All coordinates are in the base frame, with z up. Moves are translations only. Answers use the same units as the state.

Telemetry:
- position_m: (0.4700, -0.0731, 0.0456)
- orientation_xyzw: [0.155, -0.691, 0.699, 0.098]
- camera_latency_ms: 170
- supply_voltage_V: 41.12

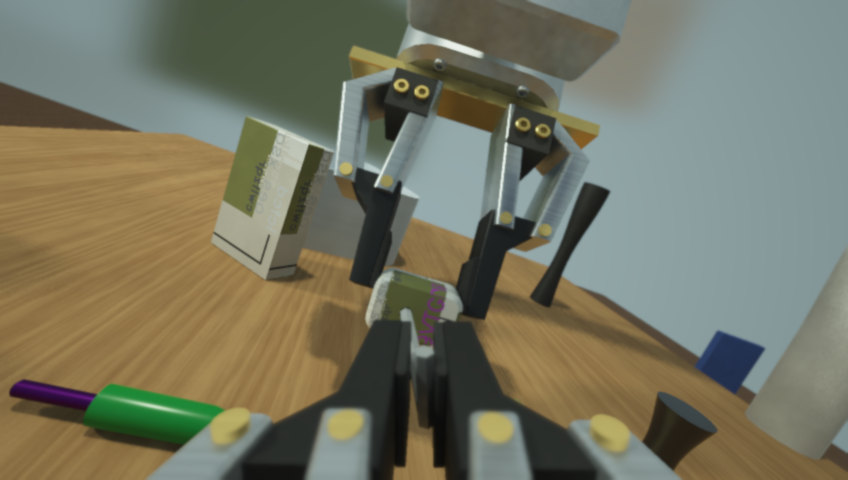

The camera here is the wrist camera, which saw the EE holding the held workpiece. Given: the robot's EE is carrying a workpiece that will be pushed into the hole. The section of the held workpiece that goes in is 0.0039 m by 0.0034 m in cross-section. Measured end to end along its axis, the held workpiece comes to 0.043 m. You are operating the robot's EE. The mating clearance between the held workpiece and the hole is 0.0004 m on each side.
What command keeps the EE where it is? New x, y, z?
(0.4700, -0.0731, 0.0456)
